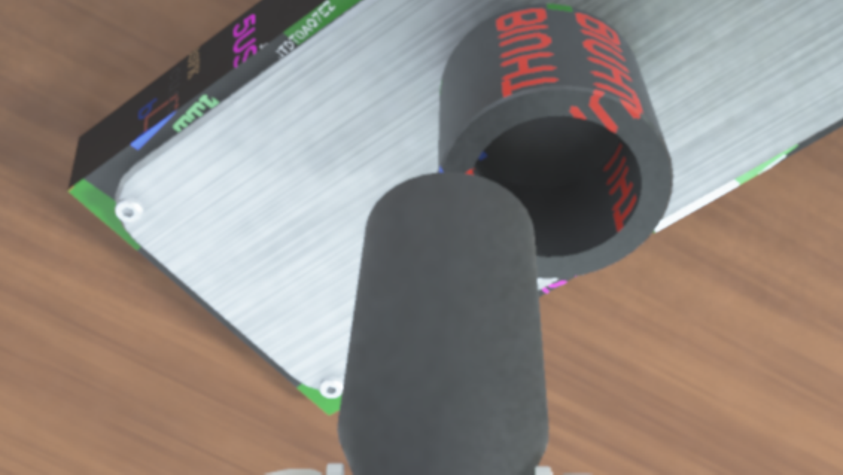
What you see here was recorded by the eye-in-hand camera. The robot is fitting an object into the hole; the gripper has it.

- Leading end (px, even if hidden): (449, 236)
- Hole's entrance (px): (555, 189)
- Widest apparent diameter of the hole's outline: 173 px
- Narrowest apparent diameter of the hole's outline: 140 px
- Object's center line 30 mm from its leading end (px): (443, 429)
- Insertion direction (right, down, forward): [0.01, -0.48, 0.88]
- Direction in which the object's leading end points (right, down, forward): [0.02, -0.54, 0.84]
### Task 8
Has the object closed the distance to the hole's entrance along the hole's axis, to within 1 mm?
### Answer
No
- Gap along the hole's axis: 11.1 mm
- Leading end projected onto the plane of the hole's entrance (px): (449, 186)
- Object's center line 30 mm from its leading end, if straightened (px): (448, 417)
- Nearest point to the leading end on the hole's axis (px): (562, 239)
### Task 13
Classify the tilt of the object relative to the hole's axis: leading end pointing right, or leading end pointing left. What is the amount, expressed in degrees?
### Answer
Right, 1.3°
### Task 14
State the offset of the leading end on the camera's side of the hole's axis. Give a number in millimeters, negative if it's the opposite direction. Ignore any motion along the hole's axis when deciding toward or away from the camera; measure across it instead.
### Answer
1.7
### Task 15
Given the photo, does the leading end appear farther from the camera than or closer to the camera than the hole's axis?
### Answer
Closer
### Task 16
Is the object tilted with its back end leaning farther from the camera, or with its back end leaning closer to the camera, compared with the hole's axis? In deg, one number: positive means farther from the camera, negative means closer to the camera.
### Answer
3.5
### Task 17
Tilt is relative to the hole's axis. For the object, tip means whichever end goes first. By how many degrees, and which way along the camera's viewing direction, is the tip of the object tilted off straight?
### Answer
3.5° toward the camera
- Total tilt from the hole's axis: 3.7°
